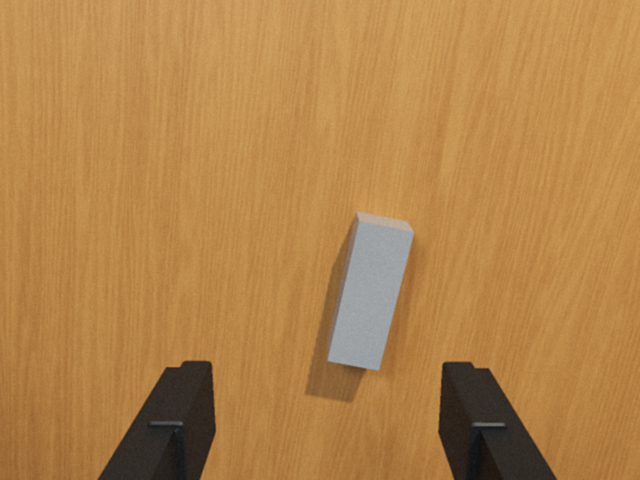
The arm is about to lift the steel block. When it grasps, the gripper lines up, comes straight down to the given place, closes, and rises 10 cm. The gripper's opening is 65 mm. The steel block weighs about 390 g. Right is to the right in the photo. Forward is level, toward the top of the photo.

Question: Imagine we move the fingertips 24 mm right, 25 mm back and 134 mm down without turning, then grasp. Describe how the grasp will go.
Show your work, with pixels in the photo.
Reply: Open fingertips: (311, 307) and (430, 307)
Their height above the table: 7 mm
Way in: clear.
The fingers overlap it by 17 mm from their tips.
Width at the pads: 29 mm
Once gripped, the pads press on it head-on.
Weight: about 390 g
Center of mass: (367, 290), 12 mm horizontally from the middle of where it's gripped
The pads can hold that.
Answer: It's held firmly, and lifts cleanly.
